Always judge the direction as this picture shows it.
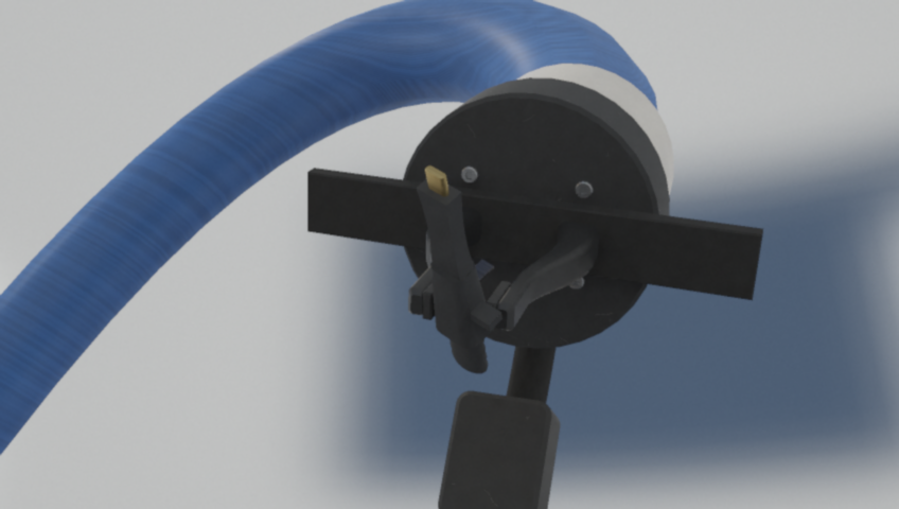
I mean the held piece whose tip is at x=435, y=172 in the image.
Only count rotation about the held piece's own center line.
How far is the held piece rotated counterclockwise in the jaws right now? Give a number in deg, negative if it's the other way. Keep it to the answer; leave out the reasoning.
-25
